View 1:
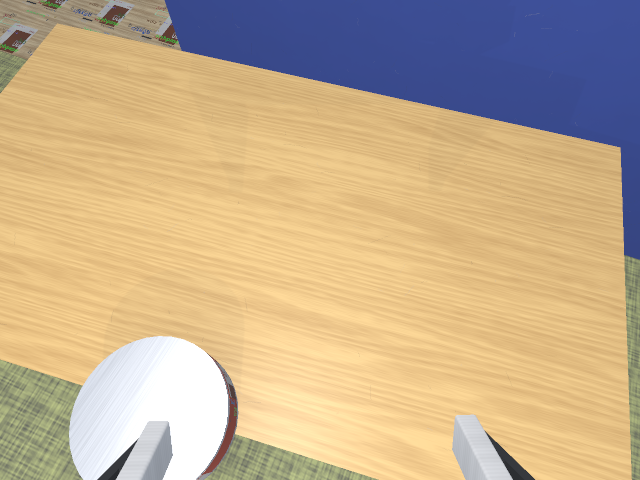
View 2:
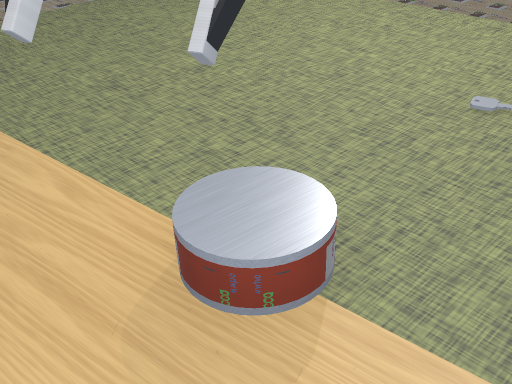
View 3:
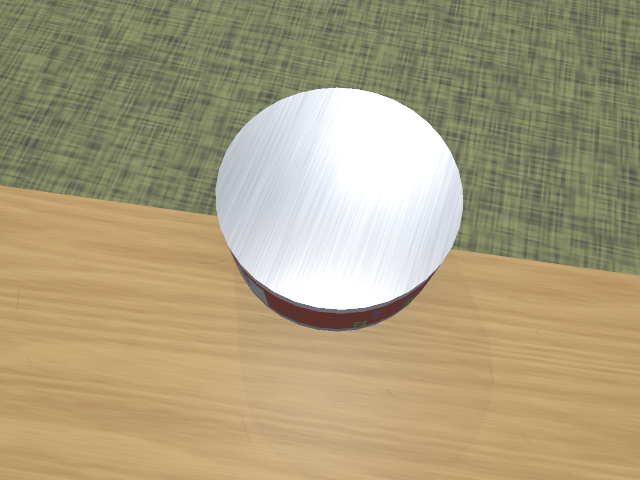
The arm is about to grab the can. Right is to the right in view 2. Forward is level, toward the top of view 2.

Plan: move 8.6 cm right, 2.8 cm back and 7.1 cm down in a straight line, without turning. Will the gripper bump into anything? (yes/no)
no
